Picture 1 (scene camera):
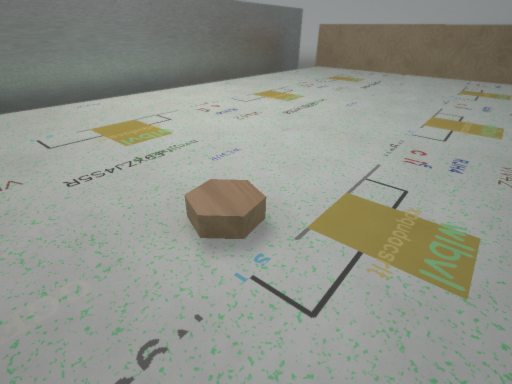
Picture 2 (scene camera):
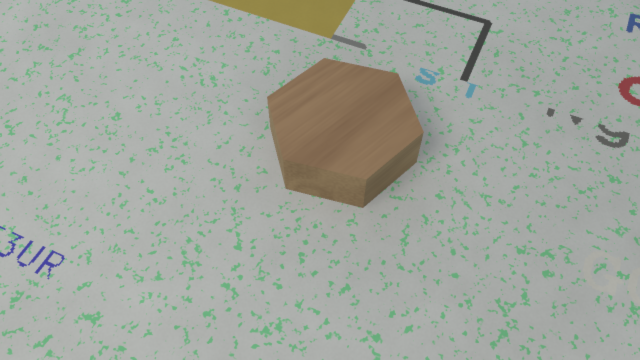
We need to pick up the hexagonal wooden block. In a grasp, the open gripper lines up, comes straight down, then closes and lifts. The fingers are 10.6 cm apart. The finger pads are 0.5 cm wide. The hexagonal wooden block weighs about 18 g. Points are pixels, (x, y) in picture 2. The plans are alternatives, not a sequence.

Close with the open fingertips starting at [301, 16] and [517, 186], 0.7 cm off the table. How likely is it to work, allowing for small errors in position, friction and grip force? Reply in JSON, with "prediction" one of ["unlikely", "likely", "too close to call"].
{"prediction": "unlikely"}

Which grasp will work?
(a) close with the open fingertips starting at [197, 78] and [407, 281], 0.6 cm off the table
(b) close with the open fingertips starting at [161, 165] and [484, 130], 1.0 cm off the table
(b)

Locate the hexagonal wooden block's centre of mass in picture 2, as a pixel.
[342, 130]

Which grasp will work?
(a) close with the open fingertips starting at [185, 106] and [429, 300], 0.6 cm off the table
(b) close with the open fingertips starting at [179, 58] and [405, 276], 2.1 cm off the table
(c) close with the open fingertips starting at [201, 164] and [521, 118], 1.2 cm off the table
(c)

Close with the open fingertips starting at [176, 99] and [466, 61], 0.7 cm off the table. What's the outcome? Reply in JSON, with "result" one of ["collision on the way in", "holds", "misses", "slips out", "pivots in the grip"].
{"result": "slips out"}

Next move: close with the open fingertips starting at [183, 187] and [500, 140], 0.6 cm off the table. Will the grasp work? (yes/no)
yes

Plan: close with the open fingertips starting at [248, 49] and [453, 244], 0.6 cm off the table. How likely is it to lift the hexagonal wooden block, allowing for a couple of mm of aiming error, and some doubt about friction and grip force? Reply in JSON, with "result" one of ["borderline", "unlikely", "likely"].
{"result": "likely"}

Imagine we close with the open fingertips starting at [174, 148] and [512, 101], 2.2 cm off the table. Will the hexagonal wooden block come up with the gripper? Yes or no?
No
